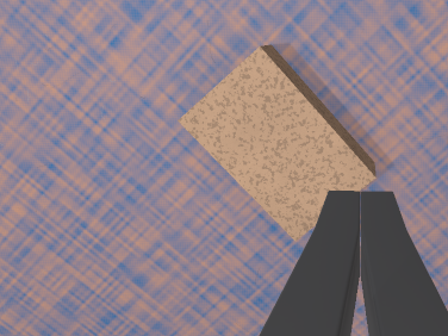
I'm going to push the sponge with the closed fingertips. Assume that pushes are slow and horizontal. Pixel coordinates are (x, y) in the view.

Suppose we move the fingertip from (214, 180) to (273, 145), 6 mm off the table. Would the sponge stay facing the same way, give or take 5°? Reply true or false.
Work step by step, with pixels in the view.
In the view, it goes mostly right.
The center of mass is at (283, 143). Projected to the push's height, it's at (285, 139).
The push's line passes through the center of mass.
Pushing right, through the center of mass, slides it with almost no turn.
Answer: true
